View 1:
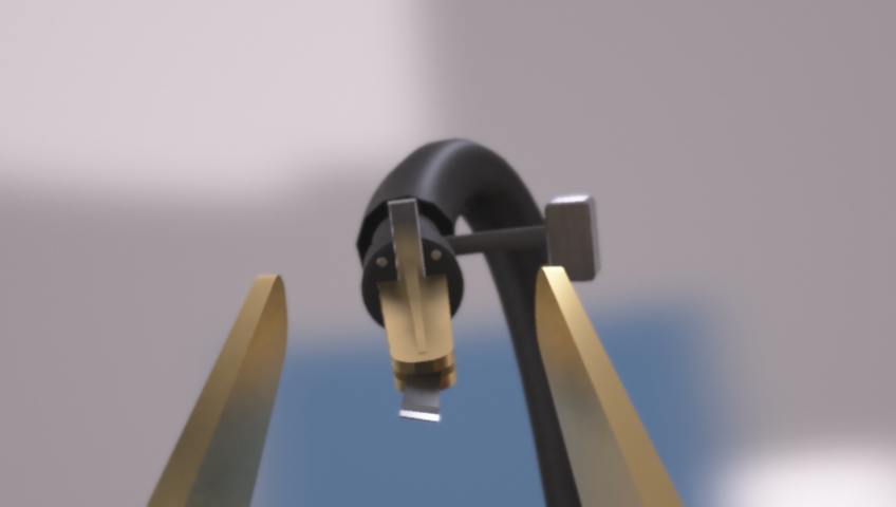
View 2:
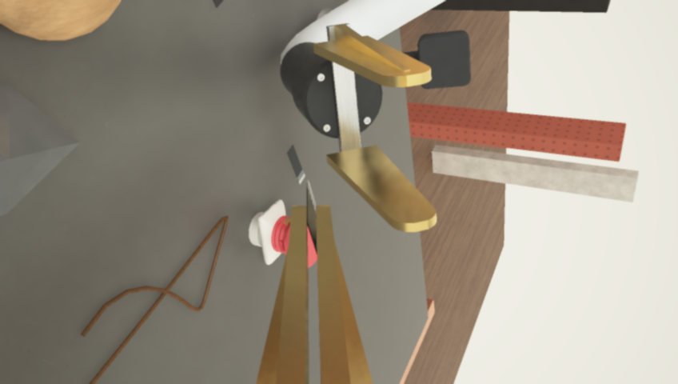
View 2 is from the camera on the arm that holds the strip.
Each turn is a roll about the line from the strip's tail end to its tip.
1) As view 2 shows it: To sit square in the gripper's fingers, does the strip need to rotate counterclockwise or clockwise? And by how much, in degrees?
Clockwise, 14°
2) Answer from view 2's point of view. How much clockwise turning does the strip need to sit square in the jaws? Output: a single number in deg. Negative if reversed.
14
